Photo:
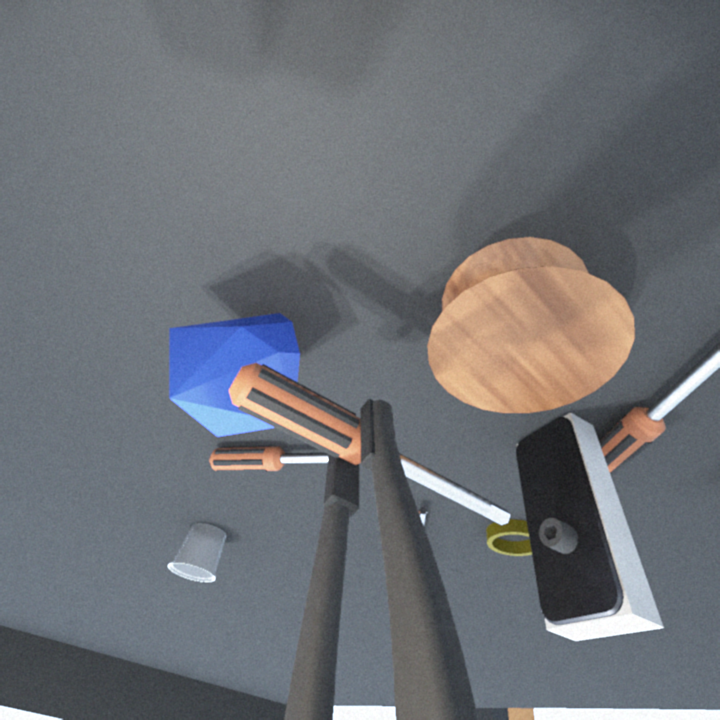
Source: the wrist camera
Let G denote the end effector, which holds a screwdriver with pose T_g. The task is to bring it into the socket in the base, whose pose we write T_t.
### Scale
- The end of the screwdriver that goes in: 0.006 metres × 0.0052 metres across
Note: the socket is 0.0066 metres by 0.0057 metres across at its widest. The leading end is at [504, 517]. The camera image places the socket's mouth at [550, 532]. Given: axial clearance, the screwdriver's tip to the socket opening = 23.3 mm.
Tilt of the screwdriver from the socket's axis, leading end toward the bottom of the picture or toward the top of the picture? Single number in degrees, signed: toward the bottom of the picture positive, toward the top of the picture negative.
2
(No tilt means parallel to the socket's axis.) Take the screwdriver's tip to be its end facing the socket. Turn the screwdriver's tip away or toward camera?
toward
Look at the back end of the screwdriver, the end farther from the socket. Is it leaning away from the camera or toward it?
Toward it
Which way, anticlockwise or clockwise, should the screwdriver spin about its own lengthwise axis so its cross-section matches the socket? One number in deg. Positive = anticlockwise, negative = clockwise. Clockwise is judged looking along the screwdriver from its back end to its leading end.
1
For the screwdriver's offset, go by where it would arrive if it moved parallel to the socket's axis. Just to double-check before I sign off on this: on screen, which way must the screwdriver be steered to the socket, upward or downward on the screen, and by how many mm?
Upward, 2.3 mm
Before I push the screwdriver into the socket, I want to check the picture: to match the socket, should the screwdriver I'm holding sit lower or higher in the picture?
higher
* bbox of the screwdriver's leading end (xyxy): [499, 509, 510, 524]
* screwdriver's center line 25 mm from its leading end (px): [454, 491]
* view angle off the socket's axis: 44°
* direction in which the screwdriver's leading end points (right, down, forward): [0.83, 0.49, 0.28]
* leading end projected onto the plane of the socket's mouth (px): [549, 538]
